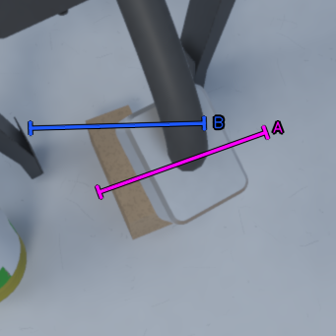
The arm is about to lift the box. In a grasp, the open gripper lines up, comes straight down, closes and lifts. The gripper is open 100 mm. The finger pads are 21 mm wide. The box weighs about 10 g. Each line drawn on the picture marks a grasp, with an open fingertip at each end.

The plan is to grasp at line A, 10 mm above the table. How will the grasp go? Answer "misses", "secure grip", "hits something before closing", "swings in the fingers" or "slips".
secure grip
